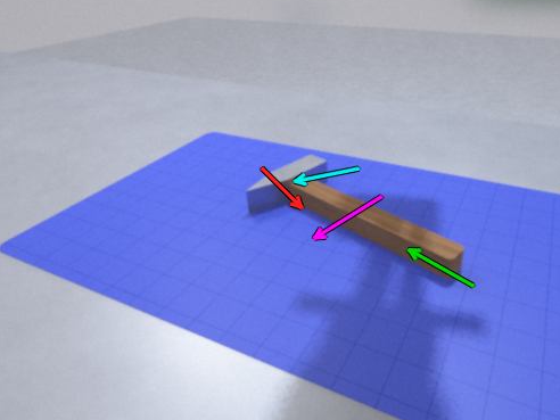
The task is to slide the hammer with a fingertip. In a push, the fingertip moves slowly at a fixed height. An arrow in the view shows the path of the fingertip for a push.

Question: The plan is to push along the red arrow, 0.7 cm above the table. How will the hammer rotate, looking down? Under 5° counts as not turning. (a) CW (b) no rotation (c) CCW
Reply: c
